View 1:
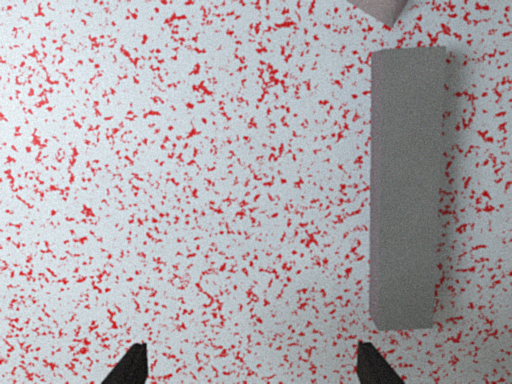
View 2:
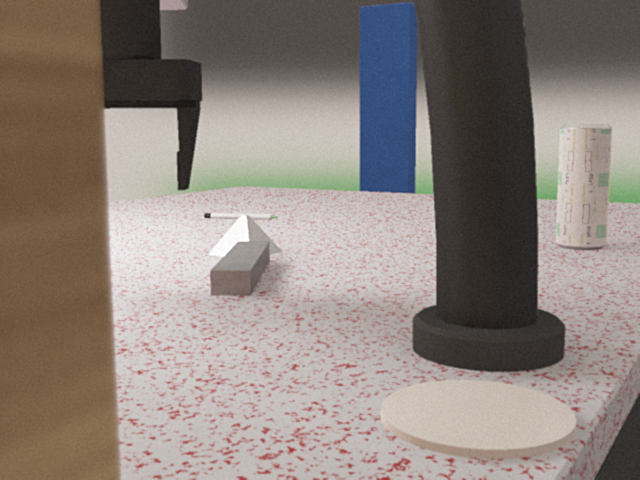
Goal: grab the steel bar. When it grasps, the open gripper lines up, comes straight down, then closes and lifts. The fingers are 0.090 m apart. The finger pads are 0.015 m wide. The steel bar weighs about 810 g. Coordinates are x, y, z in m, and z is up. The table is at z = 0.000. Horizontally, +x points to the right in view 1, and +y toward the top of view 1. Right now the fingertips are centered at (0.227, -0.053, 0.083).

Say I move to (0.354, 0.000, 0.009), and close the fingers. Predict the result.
A finger hits the steel bar on the way in.

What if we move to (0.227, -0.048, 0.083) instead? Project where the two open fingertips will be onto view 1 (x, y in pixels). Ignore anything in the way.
(147, 347) and (357, 346)

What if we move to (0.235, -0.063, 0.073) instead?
(172, 364) and (368, 363)

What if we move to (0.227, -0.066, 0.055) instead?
(162, 347) and (342, 346)

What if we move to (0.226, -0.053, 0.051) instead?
(162, 319) and (340, 318)

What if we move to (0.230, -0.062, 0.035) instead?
(176, 319) and (341, 318)

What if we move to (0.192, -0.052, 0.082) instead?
(66, 354) and (275, 353)
